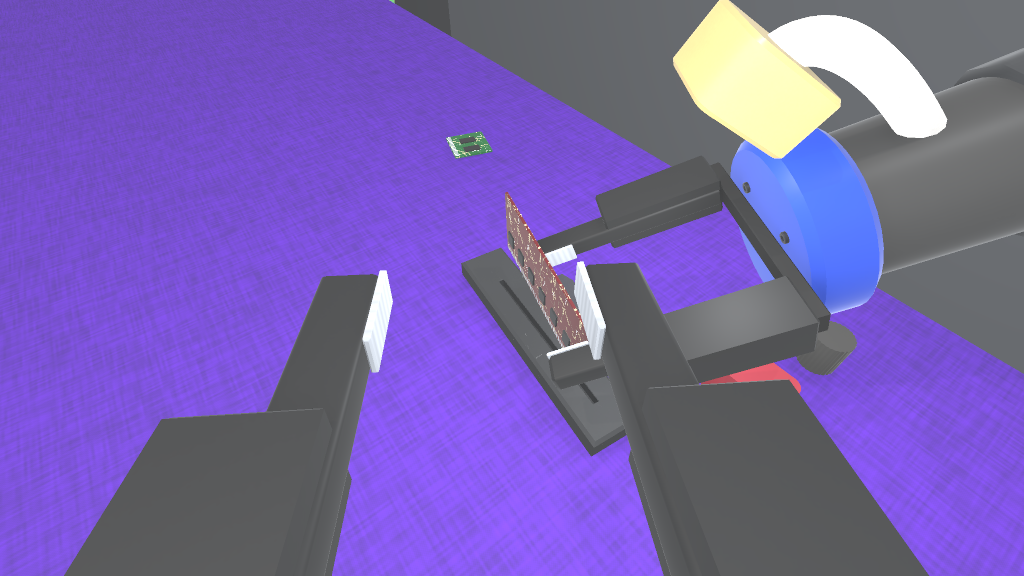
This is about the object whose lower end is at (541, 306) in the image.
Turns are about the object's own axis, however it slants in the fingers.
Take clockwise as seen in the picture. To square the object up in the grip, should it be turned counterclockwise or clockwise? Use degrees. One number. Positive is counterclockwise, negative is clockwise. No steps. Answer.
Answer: -17
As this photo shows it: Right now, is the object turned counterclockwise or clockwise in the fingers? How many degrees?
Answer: Counterclockwise, 17 degrees
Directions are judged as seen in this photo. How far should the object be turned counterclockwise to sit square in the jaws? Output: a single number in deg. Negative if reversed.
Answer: -17
